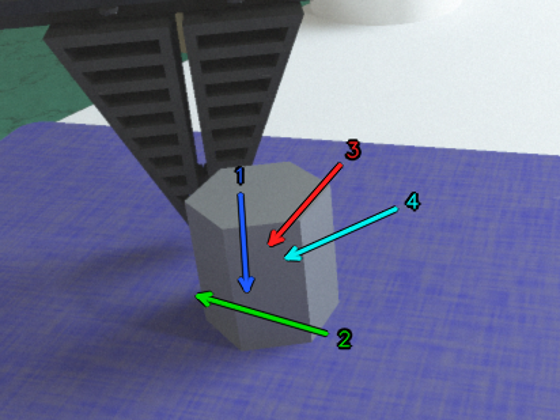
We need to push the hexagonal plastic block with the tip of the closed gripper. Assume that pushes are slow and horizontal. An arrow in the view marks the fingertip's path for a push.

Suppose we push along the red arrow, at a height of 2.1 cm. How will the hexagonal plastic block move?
It slides along with almost no turn.
